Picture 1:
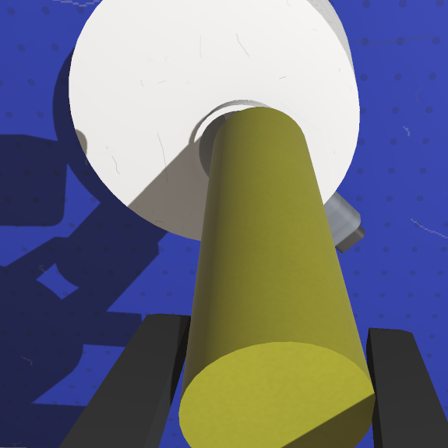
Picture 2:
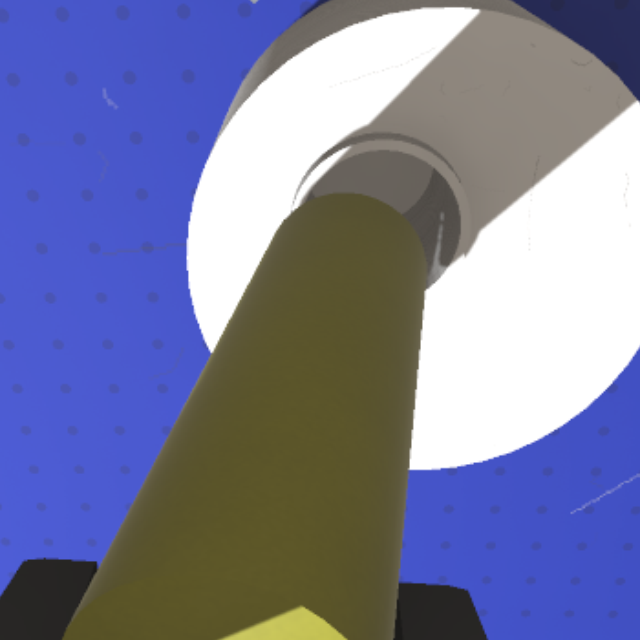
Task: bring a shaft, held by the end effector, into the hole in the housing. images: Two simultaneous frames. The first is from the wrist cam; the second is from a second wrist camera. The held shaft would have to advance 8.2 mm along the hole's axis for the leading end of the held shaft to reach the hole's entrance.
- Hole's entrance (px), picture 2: (379, 231)
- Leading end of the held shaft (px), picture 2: (345, 272)
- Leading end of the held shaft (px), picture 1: (260, 152)
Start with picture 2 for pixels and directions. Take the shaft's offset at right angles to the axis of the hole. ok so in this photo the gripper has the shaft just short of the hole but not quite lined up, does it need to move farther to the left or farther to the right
farther to the right
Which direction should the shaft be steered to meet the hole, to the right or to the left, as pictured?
It should be steered to the right.
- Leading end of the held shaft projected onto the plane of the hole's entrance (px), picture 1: (263, 142)
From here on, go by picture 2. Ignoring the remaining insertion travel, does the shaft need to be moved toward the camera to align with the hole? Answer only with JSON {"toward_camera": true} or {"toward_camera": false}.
{"toward_camera": true}
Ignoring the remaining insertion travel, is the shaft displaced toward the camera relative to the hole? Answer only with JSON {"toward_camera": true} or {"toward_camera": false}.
{"toward_camera": false}
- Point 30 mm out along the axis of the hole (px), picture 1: (229, 200)
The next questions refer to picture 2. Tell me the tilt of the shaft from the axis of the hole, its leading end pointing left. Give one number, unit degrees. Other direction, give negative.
-7
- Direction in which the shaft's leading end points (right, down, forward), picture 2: [0.17, -0.52, 0.84]
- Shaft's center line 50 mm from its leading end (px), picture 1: (266, 245)
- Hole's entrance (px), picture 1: (244, 155)
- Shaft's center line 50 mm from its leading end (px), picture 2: (300, 424)
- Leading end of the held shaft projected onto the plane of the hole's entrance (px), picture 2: (344, 254)
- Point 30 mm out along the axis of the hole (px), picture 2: (390, 300)
